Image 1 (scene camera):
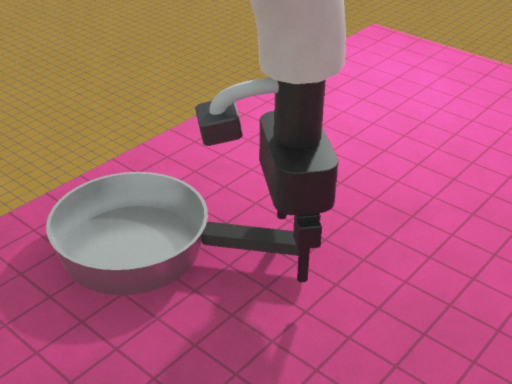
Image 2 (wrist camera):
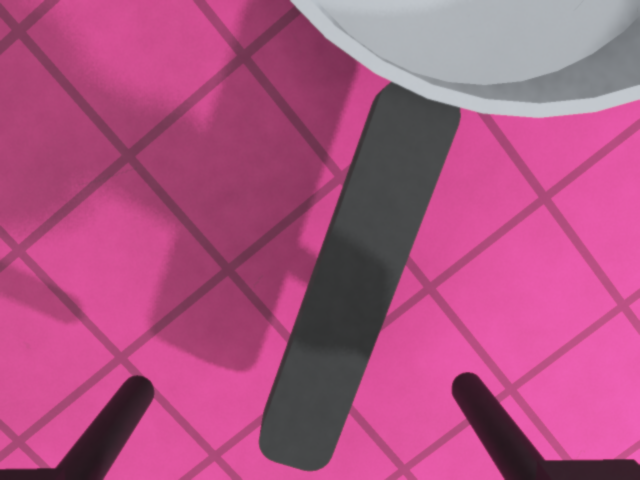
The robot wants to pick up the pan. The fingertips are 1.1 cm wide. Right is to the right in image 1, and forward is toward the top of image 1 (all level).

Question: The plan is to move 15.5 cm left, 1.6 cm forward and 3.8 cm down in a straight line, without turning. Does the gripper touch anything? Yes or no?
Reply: Yes
